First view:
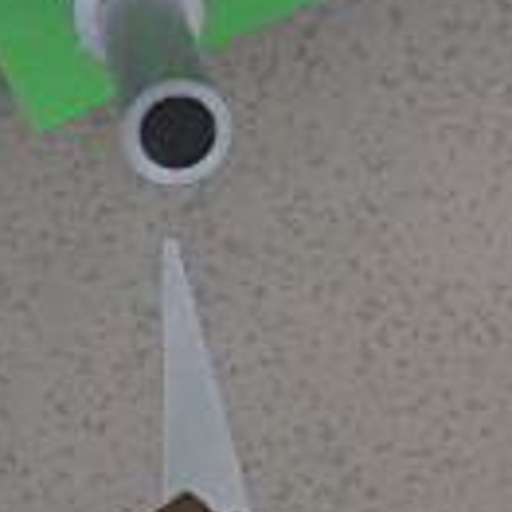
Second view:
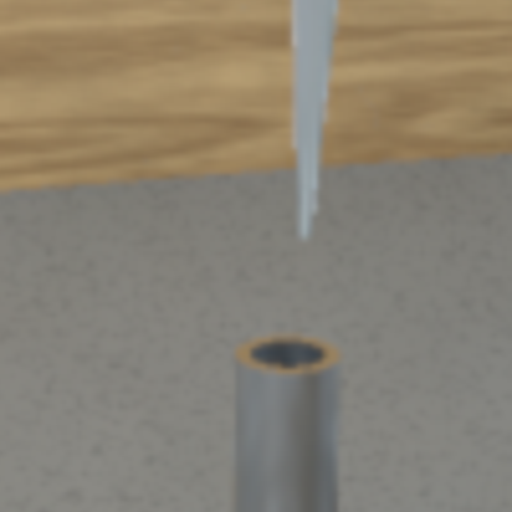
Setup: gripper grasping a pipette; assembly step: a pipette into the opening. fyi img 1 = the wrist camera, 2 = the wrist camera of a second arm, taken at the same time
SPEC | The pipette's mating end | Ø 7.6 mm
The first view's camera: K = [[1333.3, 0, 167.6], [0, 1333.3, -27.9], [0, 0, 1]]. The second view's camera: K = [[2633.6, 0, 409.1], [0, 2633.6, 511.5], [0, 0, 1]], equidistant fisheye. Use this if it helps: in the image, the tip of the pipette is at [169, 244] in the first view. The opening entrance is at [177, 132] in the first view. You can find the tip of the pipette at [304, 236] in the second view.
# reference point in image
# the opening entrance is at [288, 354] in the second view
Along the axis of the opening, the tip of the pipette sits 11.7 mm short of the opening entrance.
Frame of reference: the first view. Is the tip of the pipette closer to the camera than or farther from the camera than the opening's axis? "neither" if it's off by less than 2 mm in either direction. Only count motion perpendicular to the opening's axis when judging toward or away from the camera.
Farther
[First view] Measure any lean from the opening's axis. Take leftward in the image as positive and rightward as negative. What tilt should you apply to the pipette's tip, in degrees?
3.8°
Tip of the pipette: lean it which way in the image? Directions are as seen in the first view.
Left
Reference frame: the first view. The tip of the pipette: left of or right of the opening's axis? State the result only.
Left
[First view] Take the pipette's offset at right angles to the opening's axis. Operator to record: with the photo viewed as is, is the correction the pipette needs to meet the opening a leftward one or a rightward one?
Rightward
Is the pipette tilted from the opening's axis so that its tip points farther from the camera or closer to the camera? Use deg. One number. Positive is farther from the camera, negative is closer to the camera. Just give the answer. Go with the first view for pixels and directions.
-7.0
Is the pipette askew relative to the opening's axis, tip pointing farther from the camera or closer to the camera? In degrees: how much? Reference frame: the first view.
7.0° closer
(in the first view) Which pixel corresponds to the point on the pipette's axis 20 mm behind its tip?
[186, 368]
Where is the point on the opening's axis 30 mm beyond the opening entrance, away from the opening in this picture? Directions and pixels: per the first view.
[217, 252]
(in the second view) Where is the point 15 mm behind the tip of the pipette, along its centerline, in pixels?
[309, 110]
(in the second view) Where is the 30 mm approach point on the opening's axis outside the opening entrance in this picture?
[292, 104]
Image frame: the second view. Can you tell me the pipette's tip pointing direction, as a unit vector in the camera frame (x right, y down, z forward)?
[-0.05, 0.96, 0.28]
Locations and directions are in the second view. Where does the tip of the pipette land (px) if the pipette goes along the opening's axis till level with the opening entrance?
[302, 330]
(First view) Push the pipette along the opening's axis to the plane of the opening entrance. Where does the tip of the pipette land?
[157, 198]
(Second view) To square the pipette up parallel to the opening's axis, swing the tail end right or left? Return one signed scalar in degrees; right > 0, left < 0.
-1.3
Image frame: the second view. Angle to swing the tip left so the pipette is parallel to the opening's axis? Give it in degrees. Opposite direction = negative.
-1.3
